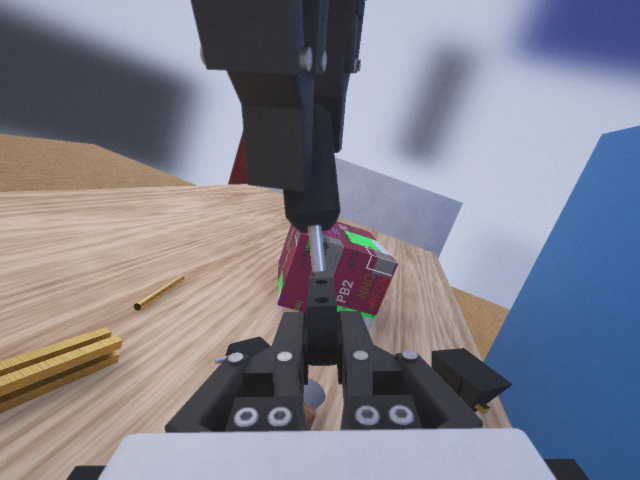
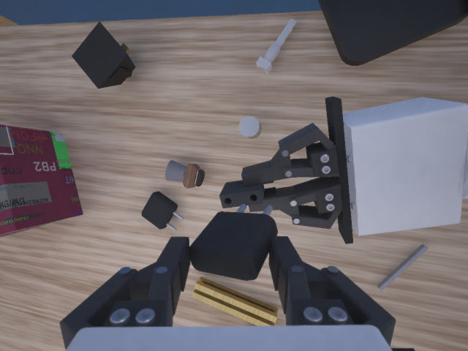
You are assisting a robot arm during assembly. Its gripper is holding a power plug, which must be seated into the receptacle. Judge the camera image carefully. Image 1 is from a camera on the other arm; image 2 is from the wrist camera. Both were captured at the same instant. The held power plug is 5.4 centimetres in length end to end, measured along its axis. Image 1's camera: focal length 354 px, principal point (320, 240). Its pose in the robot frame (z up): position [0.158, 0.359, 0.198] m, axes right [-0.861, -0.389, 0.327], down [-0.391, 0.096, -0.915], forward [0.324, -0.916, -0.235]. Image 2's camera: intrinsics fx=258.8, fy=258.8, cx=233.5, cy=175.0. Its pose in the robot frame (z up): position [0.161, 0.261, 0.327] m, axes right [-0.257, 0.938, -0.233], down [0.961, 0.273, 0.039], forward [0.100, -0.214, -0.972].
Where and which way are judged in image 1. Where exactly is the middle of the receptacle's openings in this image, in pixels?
(321, 290)

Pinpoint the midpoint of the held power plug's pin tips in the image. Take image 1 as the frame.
(319, 272)

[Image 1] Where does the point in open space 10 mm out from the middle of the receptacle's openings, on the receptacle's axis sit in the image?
(321, 266)

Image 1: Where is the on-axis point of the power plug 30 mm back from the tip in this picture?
(310, 189)

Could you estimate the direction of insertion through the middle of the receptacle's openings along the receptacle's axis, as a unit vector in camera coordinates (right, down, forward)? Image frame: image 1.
[0.02, 0.97, 0.24]

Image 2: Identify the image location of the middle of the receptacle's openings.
(240, 199)

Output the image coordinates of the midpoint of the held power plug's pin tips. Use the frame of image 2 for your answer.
(256, 206)

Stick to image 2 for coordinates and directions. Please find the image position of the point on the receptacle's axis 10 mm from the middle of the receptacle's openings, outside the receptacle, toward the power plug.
(238, 206)

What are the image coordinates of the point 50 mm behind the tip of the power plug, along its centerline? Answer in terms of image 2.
(220, 262)

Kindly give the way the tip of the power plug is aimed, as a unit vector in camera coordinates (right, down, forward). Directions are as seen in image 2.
[0.44, -0.48, 0.76]

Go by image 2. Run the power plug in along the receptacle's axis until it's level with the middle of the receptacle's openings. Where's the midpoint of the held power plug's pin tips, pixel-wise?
(258, 198)

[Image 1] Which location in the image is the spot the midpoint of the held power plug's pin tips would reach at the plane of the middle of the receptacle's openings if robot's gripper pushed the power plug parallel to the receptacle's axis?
(319, 303)

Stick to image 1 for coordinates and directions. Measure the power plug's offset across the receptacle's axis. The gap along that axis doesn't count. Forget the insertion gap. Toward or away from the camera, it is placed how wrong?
Too much toward the camera

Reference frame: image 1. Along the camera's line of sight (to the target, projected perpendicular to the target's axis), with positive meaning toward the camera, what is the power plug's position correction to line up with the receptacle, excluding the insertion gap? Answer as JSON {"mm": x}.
{"mm": -12.8}

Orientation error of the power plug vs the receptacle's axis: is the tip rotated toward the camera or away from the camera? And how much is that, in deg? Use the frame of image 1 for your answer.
toward, 18°

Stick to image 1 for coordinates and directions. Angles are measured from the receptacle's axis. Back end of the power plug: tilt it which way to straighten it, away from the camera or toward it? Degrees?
Toward the camera, 18°

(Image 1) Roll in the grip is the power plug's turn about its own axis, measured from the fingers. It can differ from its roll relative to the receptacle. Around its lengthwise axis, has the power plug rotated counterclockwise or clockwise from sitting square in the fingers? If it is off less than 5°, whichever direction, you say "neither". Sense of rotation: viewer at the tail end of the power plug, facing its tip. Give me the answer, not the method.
counterclockwise

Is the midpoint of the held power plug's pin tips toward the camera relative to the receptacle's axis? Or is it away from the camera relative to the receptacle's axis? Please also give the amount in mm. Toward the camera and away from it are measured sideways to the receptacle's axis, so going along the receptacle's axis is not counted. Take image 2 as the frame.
toward, 4.8 mm

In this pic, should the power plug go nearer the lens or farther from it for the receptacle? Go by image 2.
Farther
